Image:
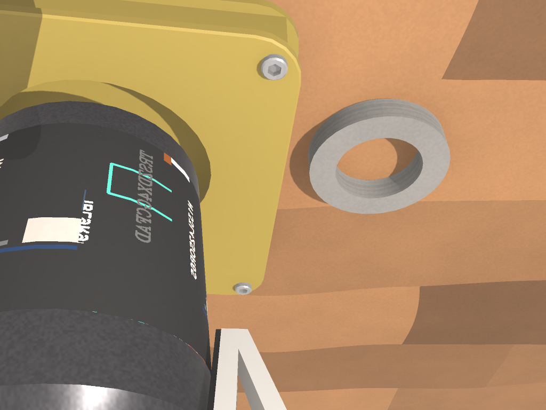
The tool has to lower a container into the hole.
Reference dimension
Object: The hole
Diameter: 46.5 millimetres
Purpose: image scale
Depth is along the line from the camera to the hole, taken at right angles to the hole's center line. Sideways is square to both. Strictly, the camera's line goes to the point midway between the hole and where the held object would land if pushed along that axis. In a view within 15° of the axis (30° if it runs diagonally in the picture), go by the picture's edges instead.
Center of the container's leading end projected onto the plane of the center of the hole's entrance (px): (97, 163)
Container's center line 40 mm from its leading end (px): (64, 361)
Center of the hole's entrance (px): (104, 167)
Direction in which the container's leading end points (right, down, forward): [-0.14, -0.69, 0.71]
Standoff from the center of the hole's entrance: 7.0 mm
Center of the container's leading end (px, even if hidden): (90, 187)
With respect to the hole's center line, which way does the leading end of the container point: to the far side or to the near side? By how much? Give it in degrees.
Far side, 8°
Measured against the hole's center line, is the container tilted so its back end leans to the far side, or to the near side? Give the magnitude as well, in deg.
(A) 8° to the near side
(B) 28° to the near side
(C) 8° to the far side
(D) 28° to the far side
A
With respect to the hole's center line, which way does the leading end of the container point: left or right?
Left
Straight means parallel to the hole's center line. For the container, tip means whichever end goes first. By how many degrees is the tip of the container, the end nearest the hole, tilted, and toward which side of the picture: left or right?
5° to the left
